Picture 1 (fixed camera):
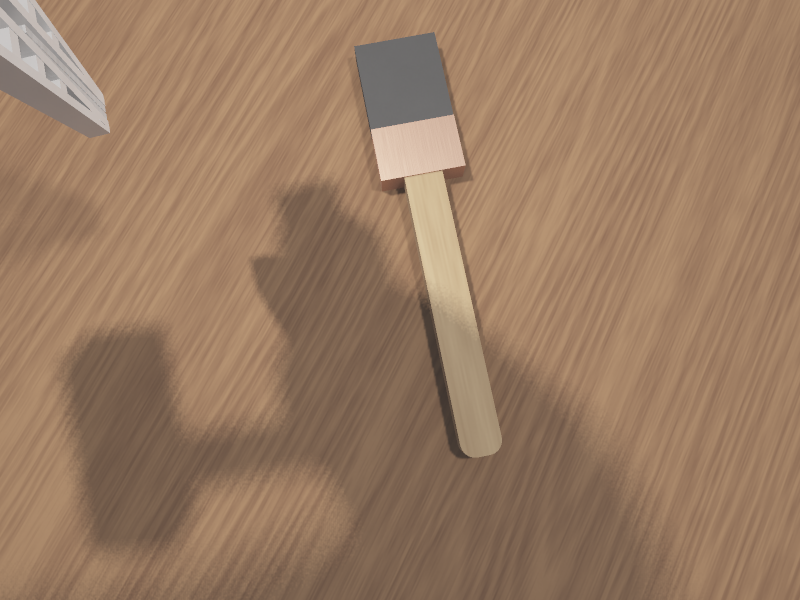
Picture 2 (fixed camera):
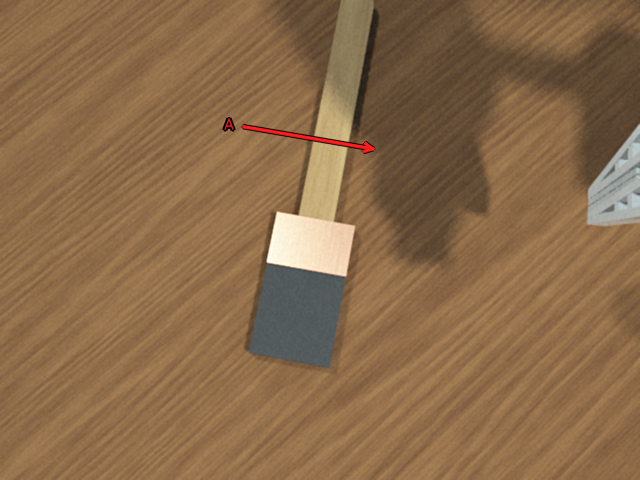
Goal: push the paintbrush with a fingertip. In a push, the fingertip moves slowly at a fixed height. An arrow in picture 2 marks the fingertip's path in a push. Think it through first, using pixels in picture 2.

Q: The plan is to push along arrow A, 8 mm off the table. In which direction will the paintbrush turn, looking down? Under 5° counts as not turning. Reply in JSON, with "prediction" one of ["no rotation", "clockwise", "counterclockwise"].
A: Center of mass: (319, 203)
Path: (243, 126) to (372, 148)
Looking along the push, its line passes 33 mm left of the center of mass.
Pushing on the left turns it clockwise.
Answer: {"prediction": "clockwise"}
